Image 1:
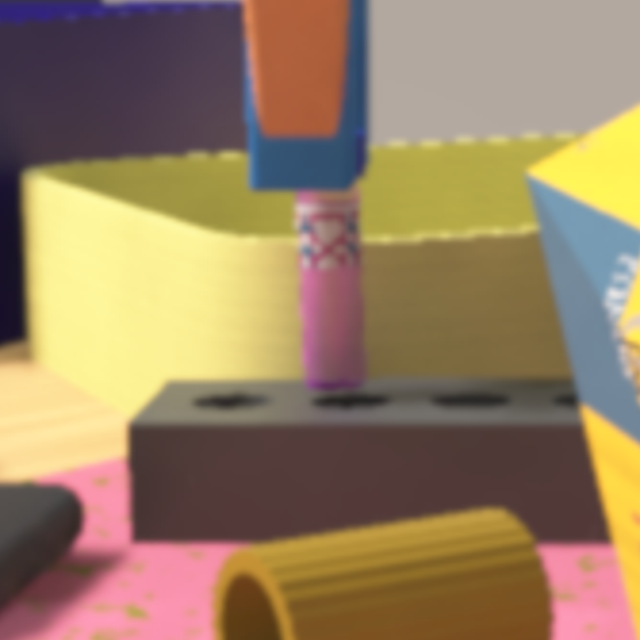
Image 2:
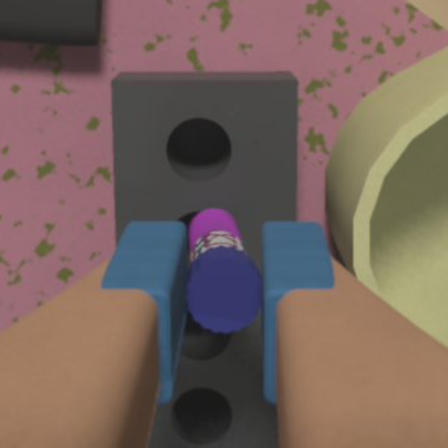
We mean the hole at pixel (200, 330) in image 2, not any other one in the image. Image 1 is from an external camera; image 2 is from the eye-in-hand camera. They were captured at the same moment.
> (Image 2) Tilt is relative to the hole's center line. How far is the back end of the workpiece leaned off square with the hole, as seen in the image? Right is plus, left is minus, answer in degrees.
3°
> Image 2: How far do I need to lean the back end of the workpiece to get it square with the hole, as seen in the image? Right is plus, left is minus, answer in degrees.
-3°
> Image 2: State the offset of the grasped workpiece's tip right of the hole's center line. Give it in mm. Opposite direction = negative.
2.0
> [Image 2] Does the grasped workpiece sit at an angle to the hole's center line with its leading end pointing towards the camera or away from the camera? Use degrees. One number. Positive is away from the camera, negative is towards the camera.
1
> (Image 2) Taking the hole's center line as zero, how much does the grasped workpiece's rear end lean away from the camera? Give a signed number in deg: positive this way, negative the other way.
-1
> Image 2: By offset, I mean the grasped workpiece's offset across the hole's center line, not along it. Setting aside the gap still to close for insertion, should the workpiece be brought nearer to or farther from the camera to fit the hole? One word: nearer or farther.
farther
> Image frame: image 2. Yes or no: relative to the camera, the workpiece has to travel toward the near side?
No
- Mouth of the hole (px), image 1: (471, 400)
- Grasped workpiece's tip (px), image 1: (335, 386)
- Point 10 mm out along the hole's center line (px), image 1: (470, 328)
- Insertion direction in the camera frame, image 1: [0.02, 0.99, 0.17]
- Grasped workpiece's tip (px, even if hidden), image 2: (213, 231)
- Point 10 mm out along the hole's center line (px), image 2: (200, 353)
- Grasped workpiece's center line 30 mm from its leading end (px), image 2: (223, 284)
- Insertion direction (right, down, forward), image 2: [-0.04, -0.19, 0.98]
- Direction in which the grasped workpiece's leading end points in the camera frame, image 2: [-0.09, -0.17, 0.98]
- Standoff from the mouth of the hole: 1.6 mm
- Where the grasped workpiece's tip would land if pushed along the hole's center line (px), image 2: (213, 228)
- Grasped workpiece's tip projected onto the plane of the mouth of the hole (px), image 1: (335, 397)
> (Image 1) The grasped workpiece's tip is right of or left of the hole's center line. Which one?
Left
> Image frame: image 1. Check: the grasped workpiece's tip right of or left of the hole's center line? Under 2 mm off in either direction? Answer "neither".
Left
